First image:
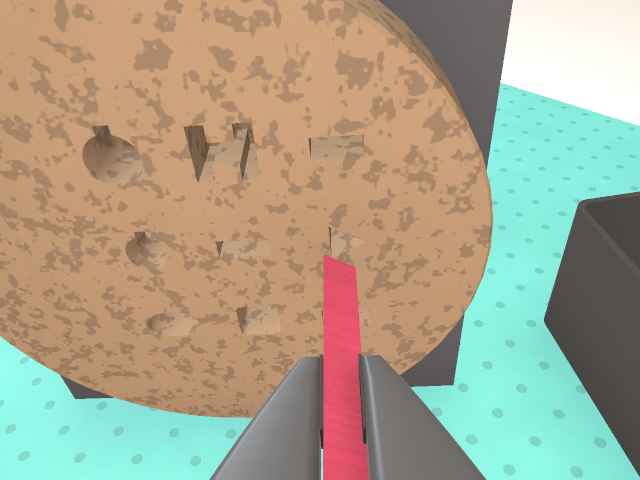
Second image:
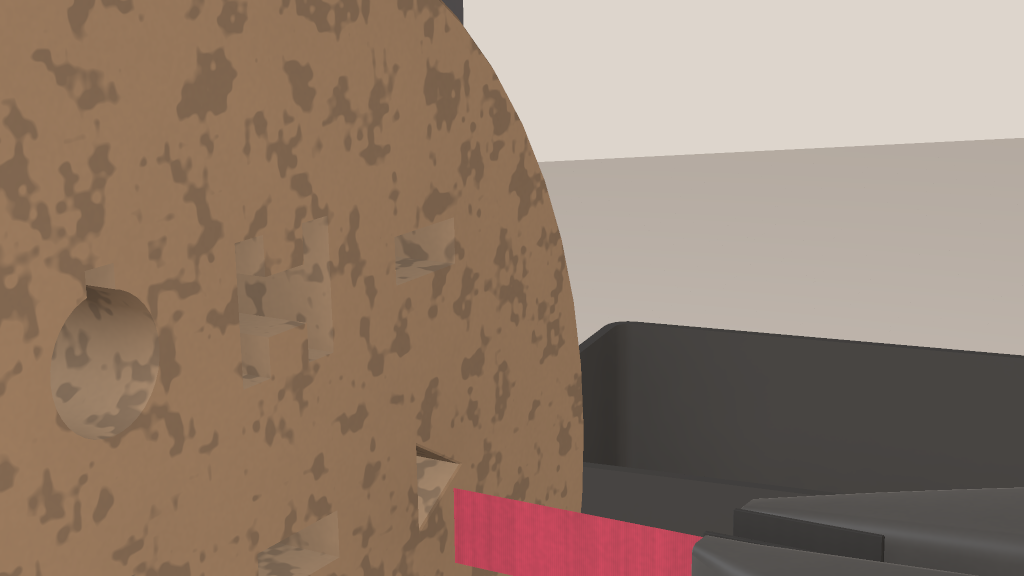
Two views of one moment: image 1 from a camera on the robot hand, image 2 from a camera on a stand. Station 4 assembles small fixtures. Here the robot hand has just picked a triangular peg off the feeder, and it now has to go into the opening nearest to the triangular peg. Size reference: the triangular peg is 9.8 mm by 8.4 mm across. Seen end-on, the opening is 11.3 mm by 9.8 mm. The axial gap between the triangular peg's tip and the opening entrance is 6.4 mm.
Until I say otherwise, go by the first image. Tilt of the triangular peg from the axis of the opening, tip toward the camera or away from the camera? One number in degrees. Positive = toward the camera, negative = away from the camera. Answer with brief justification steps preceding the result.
If it were straight, the triangular peg would be seen about 43° from end-on
It's seen about 42° from end-on
Its back end leans 43 - 42 = 1° toward the camera, so its tip points away from the camera
Answer: -1

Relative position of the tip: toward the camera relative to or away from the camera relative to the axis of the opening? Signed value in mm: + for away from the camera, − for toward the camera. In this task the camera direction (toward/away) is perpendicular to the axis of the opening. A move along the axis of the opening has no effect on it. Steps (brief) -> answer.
The first image: tip at [334, 268], opening at [342, 243]
The second image: tip at [466, 518], opening at [433, 480]
Let g be the gap along the axis, d the offset away from the first image's camera, and s the offset to the right in the first image
s ≈ -2.2 mm
In the first image it looks 6.6 mm out along the axis: 0.64 g + 0.77 d + 0.01 s = 6.6
In the second image it looks 3.8 mm across the axis (down is positive): 0.92 d - 0.39 s = 3.8
Solving: g = 6.5 mm, d = 3.2 mm
Answer: 3.2

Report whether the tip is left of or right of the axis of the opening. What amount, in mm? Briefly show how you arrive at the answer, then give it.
Tip at [334, 268], opening at [342, 243]
Gap along the axis ≈ 6.4 mm
Pushed straight in, it lands at [334, 252]
Its miss has a component of 8.0 px left
Scale that way ≈ 3.62 px/mm
Offset = 8.0 / 3.62 = 2.2 mm
Answer: left, 2.2 mm

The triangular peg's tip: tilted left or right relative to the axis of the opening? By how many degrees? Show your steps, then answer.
Tip at [334, 268]
50 mm back along its center line: [338, 437]
If it were straight, that would be at [339, 437]
The difference has a component of 1.0 px left
At about 5.02 px/mm, that's 1.0 / 5.02 = 0.2 mm
Its back end leans asin(0.2 / 50) = 0° that way
Answer: 0 degrees

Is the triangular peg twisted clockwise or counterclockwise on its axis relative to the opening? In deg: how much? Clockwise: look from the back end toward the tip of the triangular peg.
clockwise, 1 degree
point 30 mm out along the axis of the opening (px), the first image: [345, 326]
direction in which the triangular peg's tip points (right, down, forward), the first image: [0.01, -0.65, 0.76]
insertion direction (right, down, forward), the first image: [0.01, -0.65, 0.76]
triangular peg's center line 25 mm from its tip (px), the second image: [647, 555]
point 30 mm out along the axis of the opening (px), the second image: [645, 522]
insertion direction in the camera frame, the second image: [-0.86, -0.11, 0.50]
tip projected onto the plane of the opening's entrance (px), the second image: [423, 509]

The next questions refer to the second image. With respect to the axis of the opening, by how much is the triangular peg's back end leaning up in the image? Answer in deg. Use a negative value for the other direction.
0
